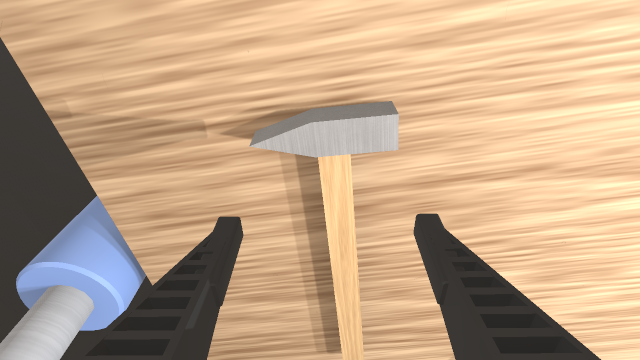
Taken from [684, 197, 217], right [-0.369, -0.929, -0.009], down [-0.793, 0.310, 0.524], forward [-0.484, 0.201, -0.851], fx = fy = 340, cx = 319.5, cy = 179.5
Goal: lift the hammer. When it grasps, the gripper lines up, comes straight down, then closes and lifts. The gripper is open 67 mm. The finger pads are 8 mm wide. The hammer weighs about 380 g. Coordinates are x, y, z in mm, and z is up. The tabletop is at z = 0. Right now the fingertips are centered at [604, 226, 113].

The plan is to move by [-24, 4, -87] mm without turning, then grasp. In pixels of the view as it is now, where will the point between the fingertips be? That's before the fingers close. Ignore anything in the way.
[333, 168]

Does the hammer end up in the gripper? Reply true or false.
false

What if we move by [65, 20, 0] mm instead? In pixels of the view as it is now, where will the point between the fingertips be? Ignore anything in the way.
[192, 89]

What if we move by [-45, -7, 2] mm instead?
[379, 297]

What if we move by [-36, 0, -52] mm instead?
[349, 212]

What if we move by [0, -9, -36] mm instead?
[344, 171]
